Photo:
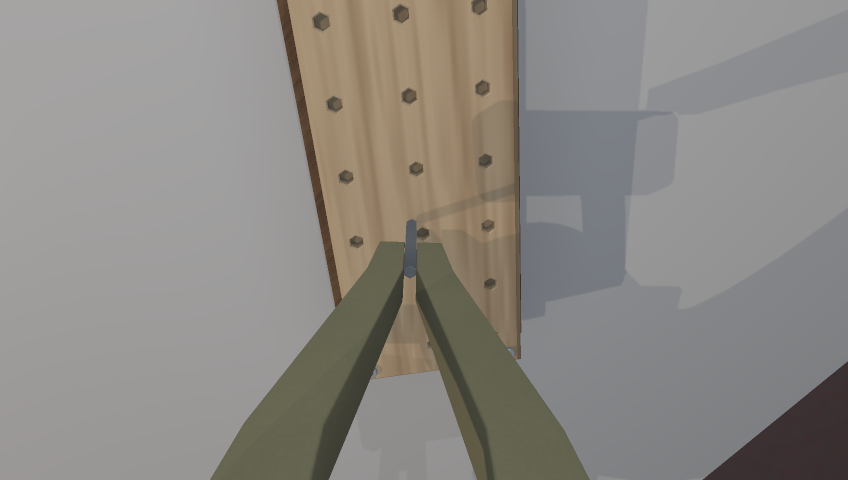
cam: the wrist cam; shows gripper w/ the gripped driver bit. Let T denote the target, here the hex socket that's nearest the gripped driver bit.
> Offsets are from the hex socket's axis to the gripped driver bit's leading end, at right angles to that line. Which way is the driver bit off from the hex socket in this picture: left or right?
left

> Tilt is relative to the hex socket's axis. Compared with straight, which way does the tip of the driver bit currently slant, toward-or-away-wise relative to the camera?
Away from the camera

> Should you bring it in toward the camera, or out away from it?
Out away from it

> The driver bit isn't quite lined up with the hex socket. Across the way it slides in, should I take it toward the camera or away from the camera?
away

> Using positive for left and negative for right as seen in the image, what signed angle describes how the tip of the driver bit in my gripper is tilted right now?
-4°

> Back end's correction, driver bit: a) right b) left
a

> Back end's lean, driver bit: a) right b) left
b
